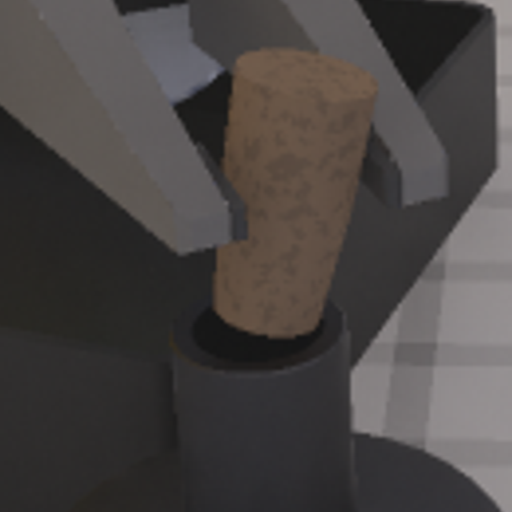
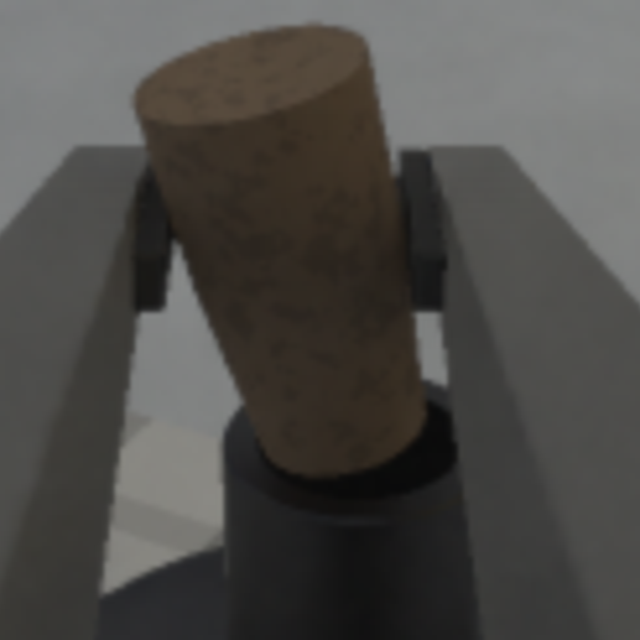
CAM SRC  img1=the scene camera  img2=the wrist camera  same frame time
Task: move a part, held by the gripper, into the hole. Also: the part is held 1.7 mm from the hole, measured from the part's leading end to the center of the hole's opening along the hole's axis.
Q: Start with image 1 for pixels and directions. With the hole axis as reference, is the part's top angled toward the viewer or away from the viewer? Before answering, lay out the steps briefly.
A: If it were straight, the part would be seen about 60° from end-on
It's seen about 64° from end-on
Its top leans 64 - 60 = 4° away from the viewer, so its tip points toward the viewer
Answer: away
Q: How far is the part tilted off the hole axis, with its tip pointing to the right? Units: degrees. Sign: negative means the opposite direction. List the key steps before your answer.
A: Tip at [266, 311]
30 mm back along its center line: [302, 99]
If it were straight, that would be at [252, 103]
The difference has a component of 51.1 px to the right
At about 7.86 px/mm, that's 51.1 / 7.86 = 6.5 mm
Its top leans asin(6.5 / 30) = 13° that way, so its tip points to the left
Answer: -13
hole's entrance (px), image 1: [258, 326]
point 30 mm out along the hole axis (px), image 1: [243, 119]
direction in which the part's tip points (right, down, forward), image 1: [-0.16, 0.95, 0.27]
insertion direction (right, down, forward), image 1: [0.05, 0.94, 0.35]
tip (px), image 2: [343, 425]
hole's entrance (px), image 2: [360, 438]
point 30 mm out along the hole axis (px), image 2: [367, 121]
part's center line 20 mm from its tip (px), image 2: [289, 224]
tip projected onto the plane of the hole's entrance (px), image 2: [343, 441]
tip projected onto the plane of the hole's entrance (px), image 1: [267, 322]
